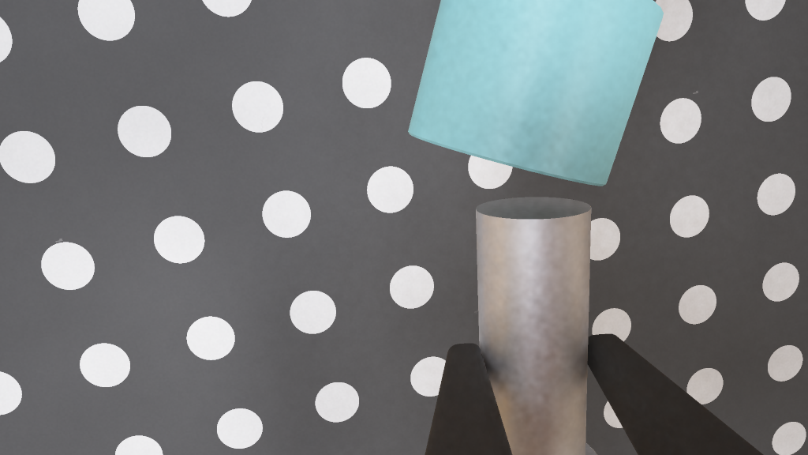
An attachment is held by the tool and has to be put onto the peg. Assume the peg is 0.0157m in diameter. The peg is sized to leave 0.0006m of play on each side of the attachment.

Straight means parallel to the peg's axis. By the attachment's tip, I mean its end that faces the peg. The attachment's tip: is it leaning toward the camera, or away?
toward

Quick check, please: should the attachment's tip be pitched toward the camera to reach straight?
No

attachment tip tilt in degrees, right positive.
-17

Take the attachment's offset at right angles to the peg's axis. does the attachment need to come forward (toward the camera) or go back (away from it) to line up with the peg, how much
back, 3.8 mm

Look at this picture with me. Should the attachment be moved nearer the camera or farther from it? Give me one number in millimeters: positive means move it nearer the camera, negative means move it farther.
-3.8 mm

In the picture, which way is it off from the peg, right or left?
left
